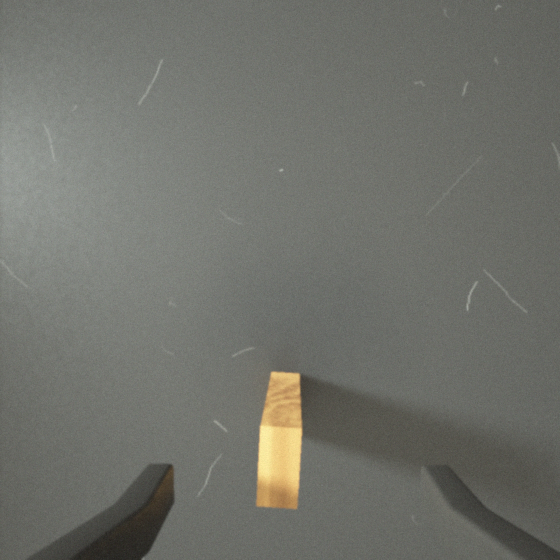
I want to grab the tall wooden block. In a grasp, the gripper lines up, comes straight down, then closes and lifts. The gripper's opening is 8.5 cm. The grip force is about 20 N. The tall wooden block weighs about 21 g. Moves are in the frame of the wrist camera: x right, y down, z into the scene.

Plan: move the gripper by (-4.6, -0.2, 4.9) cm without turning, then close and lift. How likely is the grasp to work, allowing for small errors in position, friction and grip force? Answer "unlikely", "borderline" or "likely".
unlikely

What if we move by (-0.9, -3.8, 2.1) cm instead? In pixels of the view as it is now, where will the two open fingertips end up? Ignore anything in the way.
(163, 362) and (379, 362)

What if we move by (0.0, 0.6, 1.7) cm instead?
(184, 480) and (406, 481)

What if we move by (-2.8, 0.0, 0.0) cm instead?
(93, 484) and (339, 486)

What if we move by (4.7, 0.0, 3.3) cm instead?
(304, 448) and (508, 448)

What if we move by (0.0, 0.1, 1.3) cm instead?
(182, 471) and (410, 472)

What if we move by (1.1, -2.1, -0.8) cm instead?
(202, 433) and (465, 433)

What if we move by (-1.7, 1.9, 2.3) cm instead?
(144, 504) and (358, 506)
